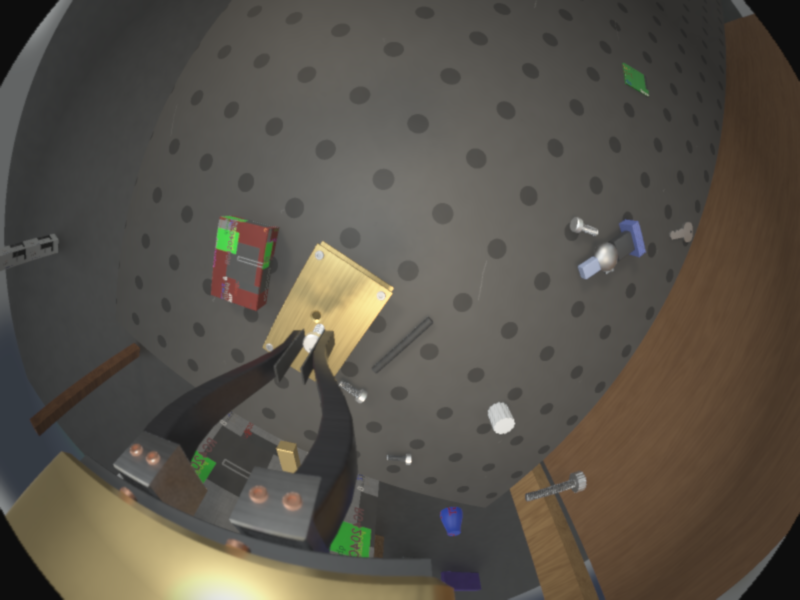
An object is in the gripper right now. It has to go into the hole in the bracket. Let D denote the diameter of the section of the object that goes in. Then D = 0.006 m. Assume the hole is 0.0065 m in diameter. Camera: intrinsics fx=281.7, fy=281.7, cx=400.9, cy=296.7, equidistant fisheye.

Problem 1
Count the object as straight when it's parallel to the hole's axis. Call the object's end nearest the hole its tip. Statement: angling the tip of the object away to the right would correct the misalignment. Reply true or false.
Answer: true
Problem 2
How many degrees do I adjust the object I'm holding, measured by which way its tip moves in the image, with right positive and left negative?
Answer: 6°
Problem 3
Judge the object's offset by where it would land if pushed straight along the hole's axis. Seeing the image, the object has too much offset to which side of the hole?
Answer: The right
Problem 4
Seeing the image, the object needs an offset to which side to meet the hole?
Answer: The left
